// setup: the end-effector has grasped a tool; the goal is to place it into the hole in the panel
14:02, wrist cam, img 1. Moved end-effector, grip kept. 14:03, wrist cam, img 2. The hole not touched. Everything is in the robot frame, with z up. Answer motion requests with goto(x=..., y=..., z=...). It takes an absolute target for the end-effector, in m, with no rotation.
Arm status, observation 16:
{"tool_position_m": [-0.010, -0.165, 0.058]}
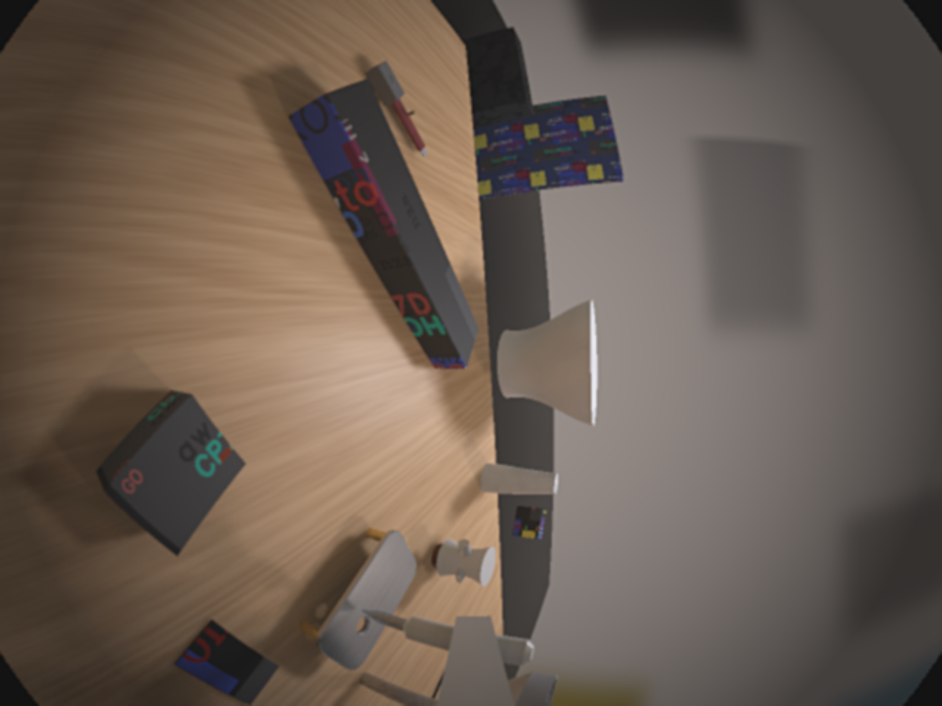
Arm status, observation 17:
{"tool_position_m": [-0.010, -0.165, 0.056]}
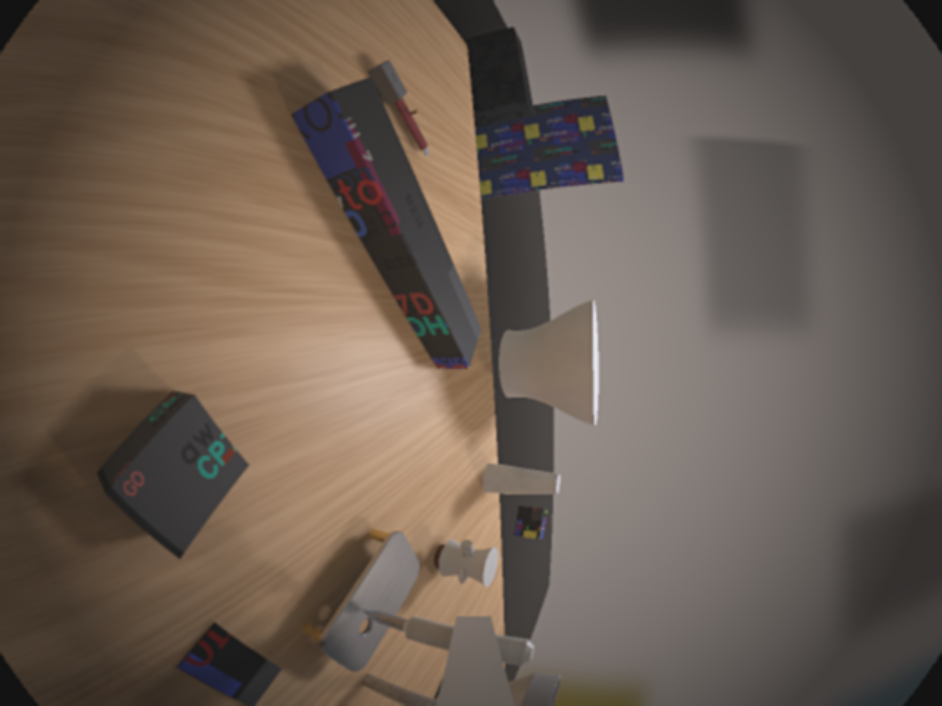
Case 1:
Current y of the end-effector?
-0.165 m
